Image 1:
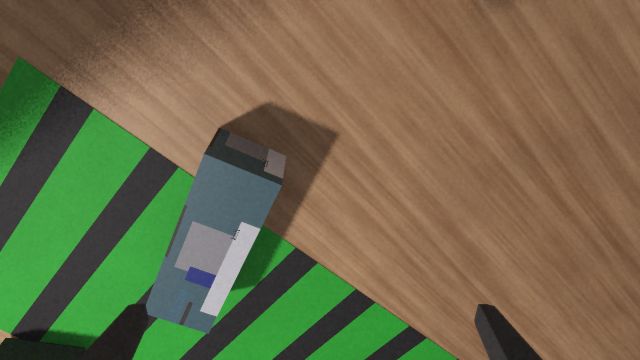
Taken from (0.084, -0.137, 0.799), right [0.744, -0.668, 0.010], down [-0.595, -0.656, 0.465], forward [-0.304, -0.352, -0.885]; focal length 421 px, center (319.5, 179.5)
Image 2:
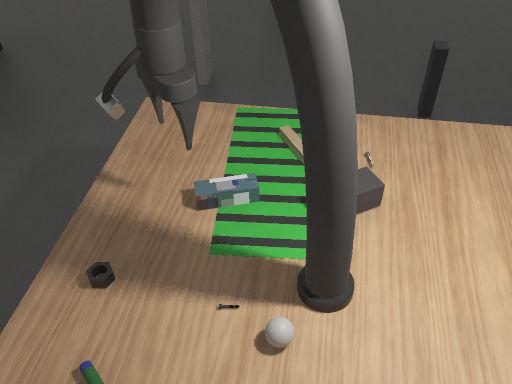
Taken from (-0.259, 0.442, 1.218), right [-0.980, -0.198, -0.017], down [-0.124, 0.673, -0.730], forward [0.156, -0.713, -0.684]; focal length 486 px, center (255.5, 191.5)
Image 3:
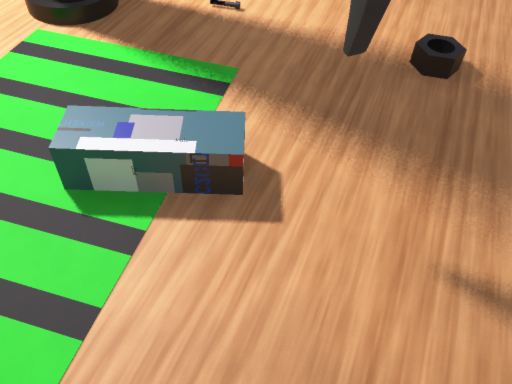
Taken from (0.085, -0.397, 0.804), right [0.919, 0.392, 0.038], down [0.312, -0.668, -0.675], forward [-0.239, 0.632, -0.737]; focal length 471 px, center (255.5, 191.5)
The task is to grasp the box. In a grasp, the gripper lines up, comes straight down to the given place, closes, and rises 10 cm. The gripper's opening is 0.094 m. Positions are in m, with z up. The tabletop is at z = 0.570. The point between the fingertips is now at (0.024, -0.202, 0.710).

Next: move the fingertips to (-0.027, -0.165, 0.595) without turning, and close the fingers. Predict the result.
It slips out as the fingers close.

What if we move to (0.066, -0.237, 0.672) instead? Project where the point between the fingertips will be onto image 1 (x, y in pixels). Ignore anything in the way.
(463, 227)

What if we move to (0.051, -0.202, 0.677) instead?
(373, 198)

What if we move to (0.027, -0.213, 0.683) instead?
(339, 266)

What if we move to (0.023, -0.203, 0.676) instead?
(312, 245)
